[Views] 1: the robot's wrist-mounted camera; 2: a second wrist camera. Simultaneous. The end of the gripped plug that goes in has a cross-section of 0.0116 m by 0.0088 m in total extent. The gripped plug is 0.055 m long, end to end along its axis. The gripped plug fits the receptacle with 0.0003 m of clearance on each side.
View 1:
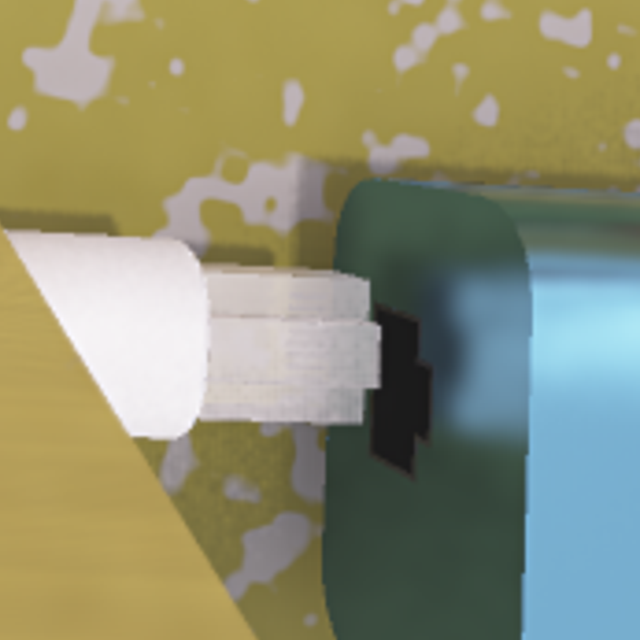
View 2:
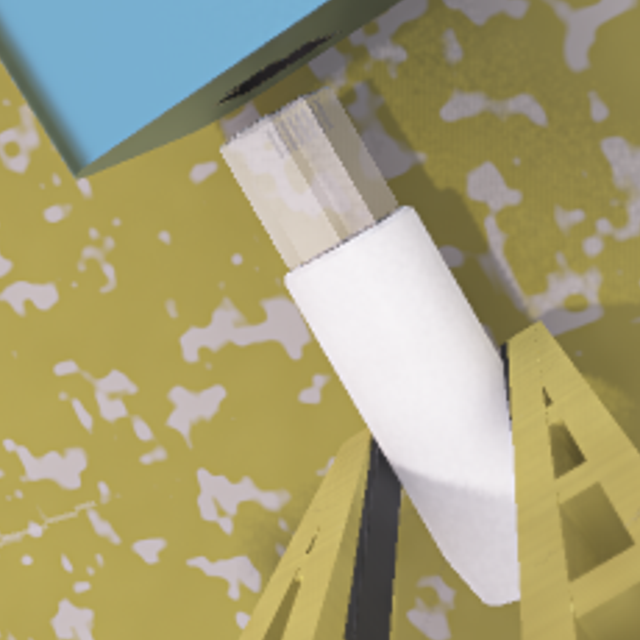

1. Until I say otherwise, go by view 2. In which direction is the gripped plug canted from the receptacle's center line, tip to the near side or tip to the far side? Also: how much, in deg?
1 degree to the far side
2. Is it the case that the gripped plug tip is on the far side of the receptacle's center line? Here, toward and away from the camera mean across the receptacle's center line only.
yes
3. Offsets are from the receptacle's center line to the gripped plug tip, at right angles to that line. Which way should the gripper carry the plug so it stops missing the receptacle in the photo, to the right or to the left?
It should carry it to the right.
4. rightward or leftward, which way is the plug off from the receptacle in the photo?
leftward
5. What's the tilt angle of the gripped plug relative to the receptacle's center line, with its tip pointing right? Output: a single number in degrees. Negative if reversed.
1
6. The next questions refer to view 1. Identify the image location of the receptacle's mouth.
(394, 389)
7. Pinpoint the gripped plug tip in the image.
(349, 345)
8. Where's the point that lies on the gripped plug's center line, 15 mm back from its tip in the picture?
(180, 337)
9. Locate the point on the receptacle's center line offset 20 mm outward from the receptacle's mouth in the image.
(165, 381)
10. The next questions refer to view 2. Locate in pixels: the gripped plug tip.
(274, 116)
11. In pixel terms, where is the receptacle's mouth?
(276, 68)
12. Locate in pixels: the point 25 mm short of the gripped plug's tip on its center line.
(393, 321)
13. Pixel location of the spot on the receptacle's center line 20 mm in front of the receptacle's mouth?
(378, 233)
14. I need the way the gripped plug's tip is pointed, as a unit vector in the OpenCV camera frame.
[-0.50, -0.87, -0.03]
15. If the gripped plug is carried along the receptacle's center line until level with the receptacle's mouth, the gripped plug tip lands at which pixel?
(254, 84)
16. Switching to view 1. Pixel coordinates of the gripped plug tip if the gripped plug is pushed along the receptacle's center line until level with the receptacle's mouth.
(393, 346)
